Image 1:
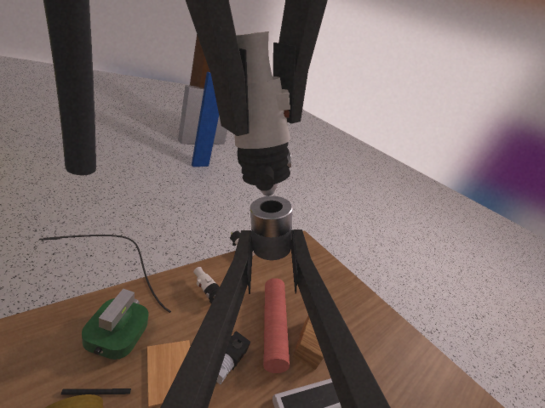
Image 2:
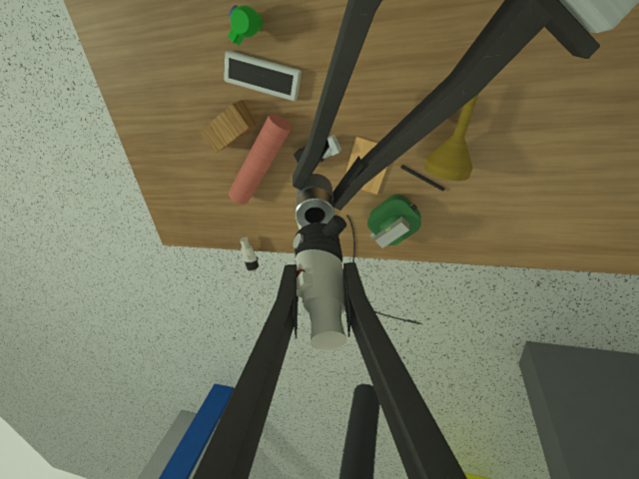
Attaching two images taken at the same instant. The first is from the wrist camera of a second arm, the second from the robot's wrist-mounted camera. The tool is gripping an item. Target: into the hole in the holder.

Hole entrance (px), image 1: [271, 206]
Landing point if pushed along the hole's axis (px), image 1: [268, 204]
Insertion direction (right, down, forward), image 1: [0.02, 0.83, 0.55]
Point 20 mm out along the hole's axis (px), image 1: [270, 165]
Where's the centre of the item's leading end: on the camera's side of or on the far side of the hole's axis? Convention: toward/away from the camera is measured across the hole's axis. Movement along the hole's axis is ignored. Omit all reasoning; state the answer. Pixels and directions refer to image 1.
Far side
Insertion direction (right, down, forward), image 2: [-0.01, -0.66, 0.75]
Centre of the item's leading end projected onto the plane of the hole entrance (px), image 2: [315, 219]
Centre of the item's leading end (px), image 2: [315, 226]
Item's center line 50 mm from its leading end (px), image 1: [253, 68]
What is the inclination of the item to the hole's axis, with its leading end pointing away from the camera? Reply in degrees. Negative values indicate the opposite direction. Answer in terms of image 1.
-1
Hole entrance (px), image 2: [315, 215]
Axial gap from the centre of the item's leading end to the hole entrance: 6.0 mm
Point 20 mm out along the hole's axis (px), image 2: [315, 242]
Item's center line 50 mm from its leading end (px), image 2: [325, 315]
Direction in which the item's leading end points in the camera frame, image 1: [0.10, 0.84, 0.54]
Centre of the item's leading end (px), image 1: [268, 193]
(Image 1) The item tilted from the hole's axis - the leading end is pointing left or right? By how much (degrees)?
Right, 5°
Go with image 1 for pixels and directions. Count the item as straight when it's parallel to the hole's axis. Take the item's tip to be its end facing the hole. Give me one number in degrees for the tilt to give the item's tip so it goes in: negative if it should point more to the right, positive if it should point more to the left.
+5°
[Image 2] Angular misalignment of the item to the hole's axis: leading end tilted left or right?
Left
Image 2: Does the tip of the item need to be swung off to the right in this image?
Yes.
